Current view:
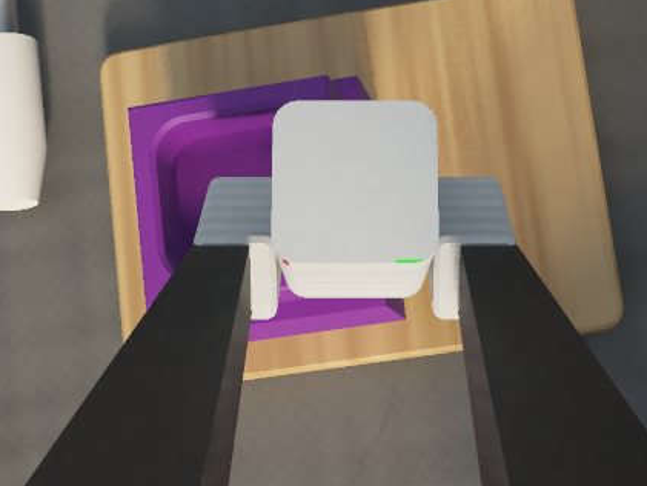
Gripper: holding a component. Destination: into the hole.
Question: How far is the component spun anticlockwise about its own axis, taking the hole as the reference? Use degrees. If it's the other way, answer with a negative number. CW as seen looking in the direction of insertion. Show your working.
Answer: Across its leading end, its midline runs from (285, 228) to (424, 228)
Matched to the hole, that would run from (286, 237) to (423, 220)
So it's rolled about 7° clockwise
Final answer: -7
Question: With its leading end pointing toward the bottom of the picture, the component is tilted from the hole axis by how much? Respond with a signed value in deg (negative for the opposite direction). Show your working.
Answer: Leading end at (355, 228)
20 mm back along its center line: (355, 190)
If it were straight, that would be at (318, 194)
The difference has a component of 2.8 px toward the top of the picture
At about 11.19 px/mm, that's 2.8 / 11.19 = 0.3 mm
Its back end leans asin(0.3 / 20) = 1° that way, so its leading end points toward the bottom of the picture
Final answer: 1
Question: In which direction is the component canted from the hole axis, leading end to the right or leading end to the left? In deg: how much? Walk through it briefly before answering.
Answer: Leading end at (355, 228)
20 mm back along its center line: (355, 190)
If it were straight, that would be at (318, 194)
The difference has a component of 36.2 px to the right
At about 11.2 px/mm, that's 36.2 / 11.2 = 3.2 mm
Its back end leans asin(3.2 / 20) = 9° that way, so its leading end points to the left
Final answer: 9 degrees left
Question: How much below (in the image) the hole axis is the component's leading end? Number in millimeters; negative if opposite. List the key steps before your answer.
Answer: Leading end at (355, 228), hole at (236, 191)
Gap along the axis ≈ 2.3 mm
Pushed straight in, it lands at (358, 232)
Its miss has a component of 44.4 px toward the bottom of the picture
Scale that way ≈ 9.42 px/mm
Offset = 44.4 / 9.42 = 4.7 mm
Final answer: 4.7
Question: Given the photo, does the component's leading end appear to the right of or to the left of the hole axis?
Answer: right
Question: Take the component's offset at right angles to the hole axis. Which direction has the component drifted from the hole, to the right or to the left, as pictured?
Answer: It has drifted to the right.
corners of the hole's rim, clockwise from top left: (151, 125), (306, 100), (324, 259), (165, 282)
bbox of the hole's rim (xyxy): [151, 100, 324, 282]
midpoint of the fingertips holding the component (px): (355, 214)
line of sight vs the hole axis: 18 degrees
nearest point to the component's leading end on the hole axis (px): (230, 187)
